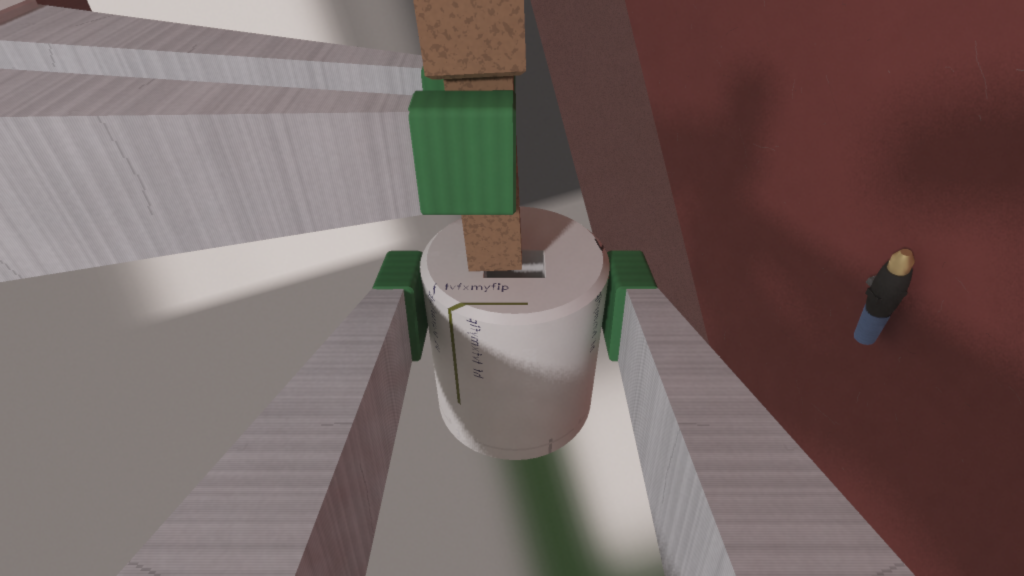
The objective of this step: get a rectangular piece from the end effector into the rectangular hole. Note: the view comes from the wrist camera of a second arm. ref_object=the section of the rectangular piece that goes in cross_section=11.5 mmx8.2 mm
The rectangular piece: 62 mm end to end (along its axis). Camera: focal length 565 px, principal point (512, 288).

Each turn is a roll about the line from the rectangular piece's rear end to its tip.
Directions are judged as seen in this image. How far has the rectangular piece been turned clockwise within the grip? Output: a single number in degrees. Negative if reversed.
0
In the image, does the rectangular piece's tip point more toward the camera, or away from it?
Away
